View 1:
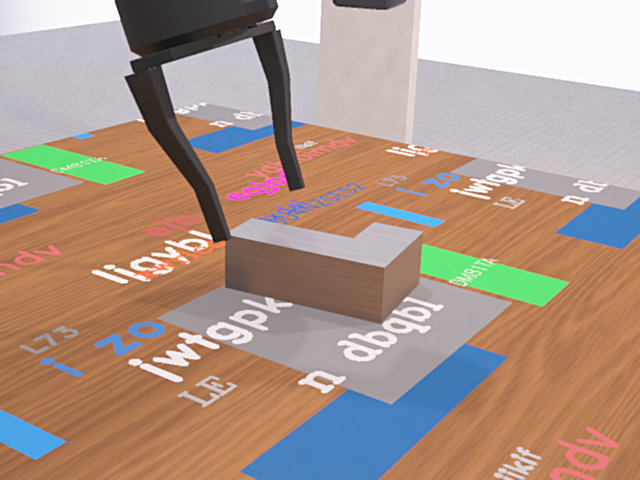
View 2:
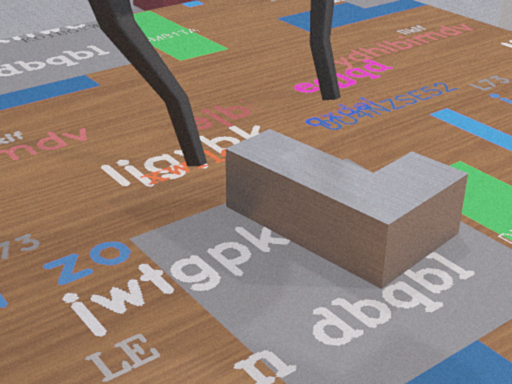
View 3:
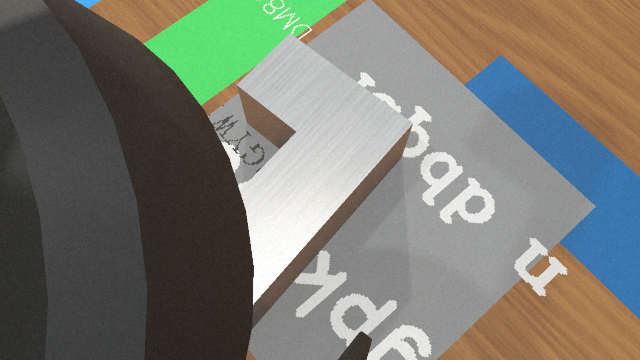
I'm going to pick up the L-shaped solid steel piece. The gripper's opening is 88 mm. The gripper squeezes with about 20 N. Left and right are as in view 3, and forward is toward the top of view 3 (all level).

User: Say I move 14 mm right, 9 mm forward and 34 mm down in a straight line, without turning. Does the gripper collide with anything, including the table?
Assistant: No.
